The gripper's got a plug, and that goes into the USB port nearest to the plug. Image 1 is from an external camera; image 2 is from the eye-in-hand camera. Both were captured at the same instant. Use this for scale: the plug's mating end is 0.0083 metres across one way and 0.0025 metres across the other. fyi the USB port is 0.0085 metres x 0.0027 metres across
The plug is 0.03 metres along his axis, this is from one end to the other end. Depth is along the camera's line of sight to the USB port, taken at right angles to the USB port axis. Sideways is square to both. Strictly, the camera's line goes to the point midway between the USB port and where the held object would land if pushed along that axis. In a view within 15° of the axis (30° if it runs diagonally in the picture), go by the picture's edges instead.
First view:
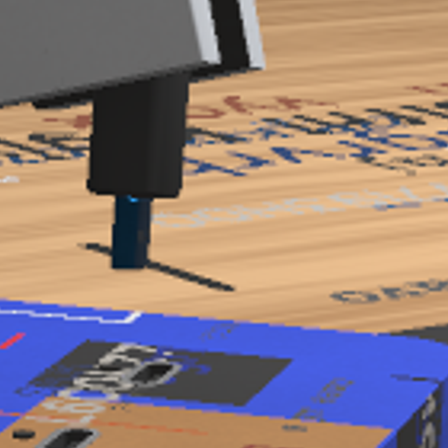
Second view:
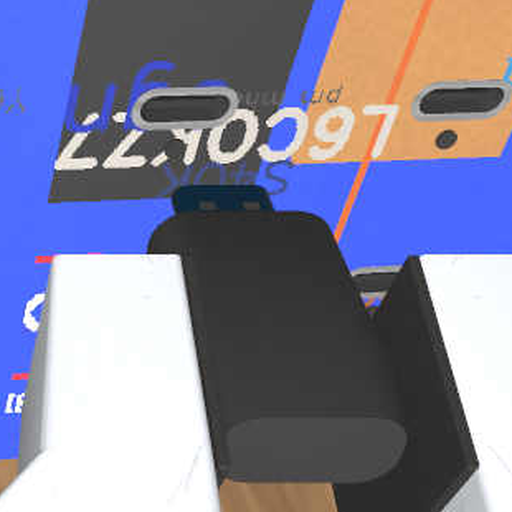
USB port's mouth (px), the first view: (151, 373)
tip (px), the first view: (128, 269)
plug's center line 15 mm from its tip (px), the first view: (140, 111)
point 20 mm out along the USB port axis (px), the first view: (157, 167)
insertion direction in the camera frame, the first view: [-0.04, 0.96, 0.28]
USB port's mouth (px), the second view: (185, 108)
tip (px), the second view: (218, 195)
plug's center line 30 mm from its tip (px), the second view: (308, 446)
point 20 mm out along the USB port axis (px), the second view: (273, 241)
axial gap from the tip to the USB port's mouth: 10.0 mm
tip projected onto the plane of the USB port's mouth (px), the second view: (178, 132)
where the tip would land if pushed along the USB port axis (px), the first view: (125, 371)
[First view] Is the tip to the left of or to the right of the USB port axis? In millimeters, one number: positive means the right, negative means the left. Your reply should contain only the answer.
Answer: -2.5
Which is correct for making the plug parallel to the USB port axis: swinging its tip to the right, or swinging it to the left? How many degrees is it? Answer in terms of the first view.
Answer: right, 3°
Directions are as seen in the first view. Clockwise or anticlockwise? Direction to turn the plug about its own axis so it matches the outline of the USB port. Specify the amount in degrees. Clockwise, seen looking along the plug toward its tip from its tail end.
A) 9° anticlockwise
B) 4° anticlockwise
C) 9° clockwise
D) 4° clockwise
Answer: D
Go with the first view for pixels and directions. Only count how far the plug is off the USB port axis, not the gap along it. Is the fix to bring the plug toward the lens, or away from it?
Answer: Toward the lens, 0.7 mm.
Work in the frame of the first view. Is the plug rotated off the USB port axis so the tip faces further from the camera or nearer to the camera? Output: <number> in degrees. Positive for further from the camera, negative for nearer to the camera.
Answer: -9
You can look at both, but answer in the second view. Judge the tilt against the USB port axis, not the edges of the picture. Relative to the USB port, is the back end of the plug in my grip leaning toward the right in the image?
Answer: No
